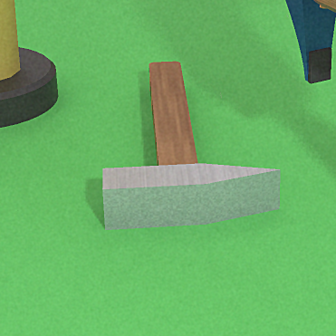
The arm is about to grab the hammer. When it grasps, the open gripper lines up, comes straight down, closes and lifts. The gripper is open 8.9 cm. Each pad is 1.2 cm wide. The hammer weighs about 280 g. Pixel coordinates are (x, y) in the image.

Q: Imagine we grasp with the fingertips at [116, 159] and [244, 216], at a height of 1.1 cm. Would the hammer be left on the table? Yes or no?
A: No
